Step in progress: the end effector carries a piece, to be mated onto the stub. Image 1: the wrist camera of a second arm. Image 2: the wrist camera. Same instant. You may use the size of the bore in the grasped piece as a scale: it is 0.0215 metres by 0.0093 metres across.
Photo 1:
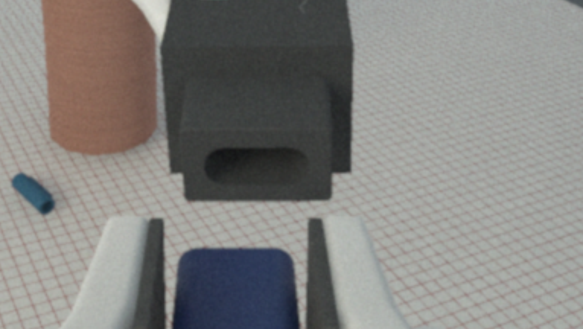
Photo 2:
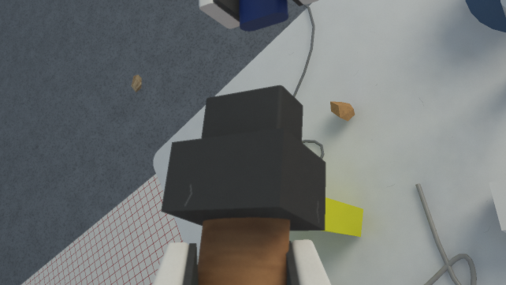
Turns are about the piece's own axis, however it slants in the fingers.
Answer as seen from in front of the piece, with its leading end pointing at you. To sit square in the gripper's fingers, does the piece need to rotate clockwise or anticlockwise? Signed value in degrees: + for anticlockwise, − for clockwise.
30
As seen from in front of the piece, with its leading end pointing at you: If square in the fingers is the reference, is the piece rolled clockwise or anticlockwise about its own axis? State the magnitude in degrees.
clockwise, 30°
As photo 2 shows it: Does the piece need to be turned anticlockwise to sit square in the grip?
no
